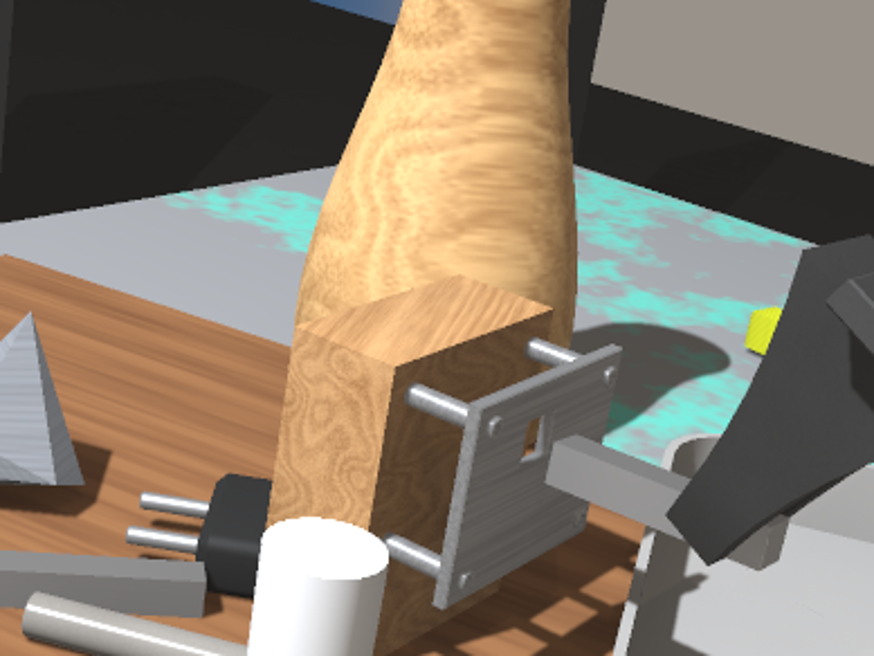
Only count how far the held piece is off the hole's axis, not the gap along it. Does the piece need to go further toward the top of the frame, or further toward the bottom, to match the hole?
Further toward the top
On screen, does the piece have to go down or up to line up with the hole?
Up
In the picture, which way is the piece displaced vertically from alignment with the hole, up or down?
Down
